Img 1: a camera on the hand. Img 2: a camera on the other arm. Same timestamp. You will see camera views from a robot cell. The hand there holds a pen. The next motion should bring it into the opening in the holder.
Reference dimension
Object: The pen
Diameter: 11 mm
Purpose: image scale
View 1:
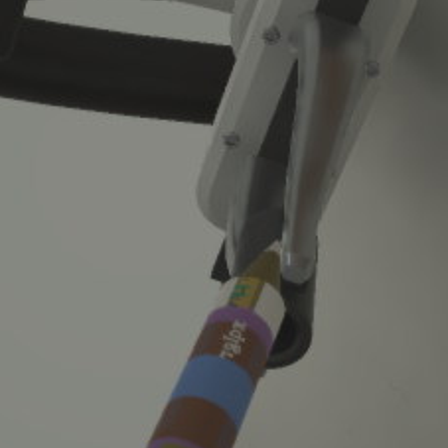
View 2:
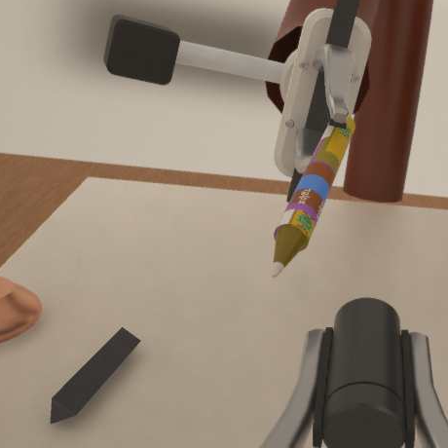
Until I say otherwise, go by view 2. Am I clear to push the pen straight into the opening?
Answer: Not yet. Swing the pen's rear end 7° to the left and 9° away from the viewer, pivoting on its leading end. Shift the pen 27 mm to the right and 3 mm away from the viewer. Then push it straight in.

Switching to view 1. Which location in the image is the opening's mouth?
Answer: (266, 334)

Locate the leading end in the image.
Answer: (277, 243)

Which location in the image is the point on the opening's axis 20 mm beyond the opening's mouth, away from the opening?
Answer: (257, 399)

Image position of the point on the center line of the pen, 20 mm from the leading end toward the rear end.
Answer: (246, 315)

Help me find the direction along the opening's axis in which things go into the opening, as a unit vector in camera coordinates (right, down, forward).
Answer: [0.18, -0.46, 0.87]

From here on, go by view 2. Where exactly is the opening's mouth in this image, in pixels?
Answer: (367, 323)

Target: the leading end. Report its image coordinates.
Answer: (273, 276)

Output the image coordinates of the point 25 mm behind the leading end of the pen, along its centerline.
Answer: (298, 222)

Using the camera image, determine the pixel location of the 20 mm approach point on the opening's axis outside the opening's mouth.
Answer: (368, 278)

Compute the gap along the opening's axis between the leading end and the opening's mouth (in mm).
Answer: 11

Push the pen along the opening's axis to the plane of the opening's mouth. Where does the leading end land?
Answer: (266, 300)

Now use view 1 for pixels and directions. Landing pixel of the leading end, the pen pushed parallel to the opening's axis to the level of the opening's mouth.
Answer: (281, 213)

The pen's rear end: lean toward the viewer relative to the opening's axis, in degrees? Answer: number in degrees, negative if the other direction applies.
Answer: -6

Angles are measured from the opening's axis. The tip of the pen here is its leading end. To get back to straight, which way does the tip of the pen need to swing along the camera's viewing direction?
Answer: Away from the camera
